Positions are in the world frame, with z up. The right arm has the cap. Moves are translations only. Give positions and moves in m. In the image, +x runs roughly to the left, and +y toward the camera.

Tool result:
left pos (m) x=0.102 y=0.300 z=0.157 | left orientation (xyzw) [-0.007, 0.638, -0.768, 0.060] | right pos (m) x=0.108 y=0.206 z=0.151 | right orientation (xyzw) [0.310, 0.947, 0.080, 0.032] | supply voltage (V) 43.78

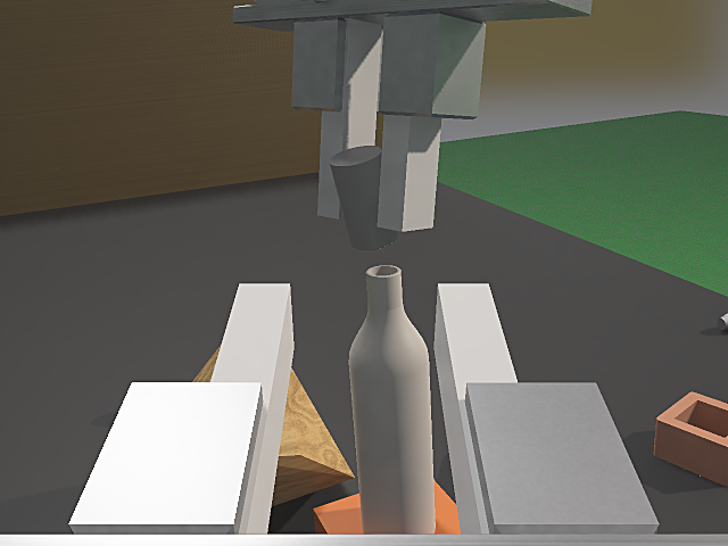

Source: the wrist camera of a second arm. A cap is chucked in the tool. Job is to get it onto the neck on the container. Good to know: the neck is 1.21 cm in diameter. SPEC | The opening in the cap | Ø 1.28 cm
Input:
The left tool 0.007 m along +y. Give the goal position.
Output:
x=0.102 y=0.307 z=0.157
